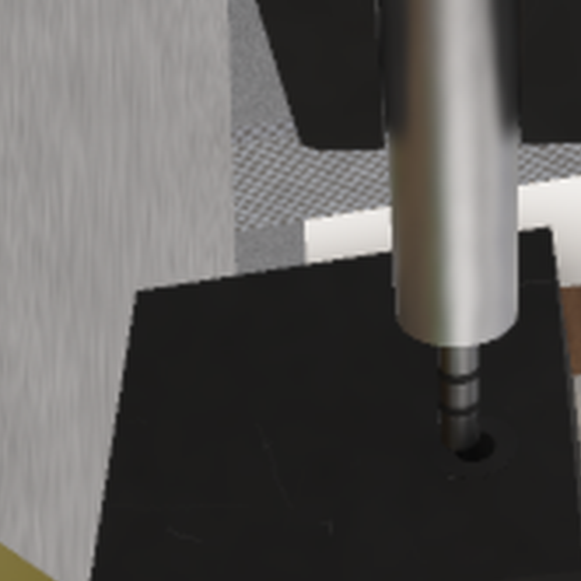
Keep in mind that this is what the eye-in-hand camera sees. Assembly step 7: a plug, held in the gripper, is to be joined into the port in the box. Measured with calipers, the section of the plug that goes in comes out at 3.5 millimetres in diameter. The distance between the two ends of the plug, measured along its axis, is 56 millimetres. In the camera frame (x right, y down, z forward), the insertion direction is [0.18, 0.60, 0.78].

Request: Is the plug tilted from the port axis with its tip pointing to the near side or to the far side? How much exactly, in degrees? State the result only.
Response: near side, 6°
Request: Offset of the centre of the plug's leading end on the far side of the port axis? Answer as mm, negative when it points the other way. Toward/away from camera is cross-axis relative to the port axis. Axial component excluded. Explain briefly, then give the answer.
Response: Tip at (459, 442), port at (474, 447)
Gap along the axis ≈ 0.4 mm
Pushed straight in, it lands at (460, 445)
Its miss has a component of 4.9 px to the far side
Scale that way ≈ 7.66 px/mm
Offset = 4.9 / 7.66 = 0.6 mm
So: 0.6
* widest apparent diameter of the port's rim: 42 px
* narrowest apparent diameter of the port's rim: 30 px
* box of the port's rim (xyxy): [454, 432, 495, 462]
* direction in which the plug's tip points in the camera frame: [0.03, 0.70, 0.72]
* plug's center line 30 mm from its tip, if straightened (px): (395, 166)
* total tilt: 11°
